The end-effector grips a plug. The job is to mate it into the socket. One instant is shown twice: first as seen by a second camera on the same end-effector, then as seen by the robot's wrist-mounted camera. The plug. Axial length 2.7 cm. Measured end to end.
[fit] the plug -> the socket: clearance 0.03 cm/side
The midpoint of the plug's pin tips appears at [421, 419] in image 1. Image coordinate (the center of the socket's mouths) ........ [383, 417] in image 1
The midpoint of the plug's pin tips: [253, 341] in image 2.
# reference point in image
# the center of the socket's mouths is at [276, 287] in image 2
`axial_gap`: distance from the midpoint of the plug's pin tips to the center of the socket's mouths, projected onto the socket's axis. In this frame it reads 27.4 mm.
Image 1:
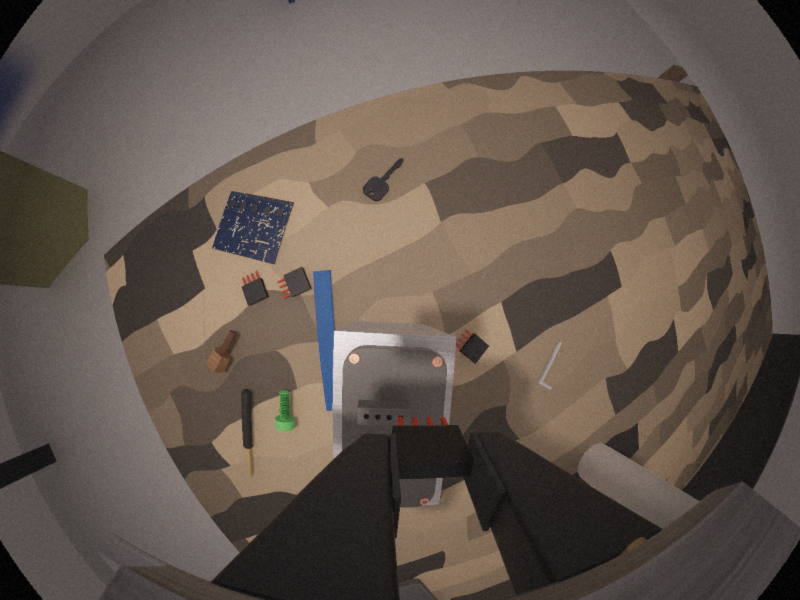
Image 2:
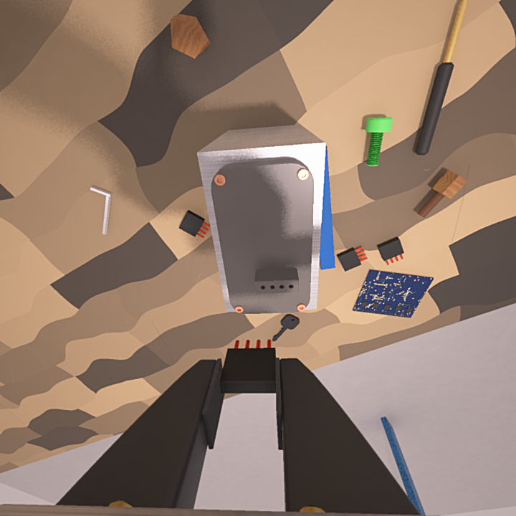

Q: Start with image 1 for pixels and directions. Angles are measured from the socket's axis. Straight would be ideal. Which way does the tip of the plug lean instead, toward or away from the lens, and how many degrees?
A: Toward the lens, 11°

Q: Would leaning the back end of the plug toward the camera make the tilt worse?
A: No

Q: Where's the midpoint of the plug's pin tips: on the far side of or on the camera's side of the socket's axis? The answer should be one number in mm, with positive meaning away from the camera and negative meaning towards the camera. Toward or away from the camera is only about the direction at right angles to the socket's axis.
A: -7.4

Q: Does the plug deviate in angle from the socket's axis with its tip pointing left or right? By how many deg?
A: right, 2°

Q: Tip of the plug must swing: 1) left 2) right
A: 1
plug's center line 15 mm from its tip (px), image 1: [427, 445]
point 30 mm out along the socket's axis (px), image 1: [385, 448]
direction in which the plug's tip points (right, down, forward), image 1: [-0.06, -0.17, 0.98]
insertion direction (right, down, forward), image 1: [-0.07, 0.03, 1.00]
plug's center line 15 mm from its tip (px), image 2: [250, 364]
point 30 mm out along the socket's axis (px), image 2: [278, 328]
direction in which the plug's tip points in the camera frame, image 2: [0.05, -0.34, 0.94]
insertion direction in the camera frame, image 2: [0.04, -0.52, 0.86]
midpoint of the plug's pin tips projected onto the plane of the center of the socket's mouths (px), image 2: [255, 303]
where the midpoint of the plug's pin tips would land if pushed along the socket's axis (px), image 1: [412, 396]

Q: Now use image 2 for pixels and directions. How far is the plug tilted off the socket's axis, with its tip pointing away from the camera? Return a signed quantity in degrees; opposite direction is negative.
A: +11

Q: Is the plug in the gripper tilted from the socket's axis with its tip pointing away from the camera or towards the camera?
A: away
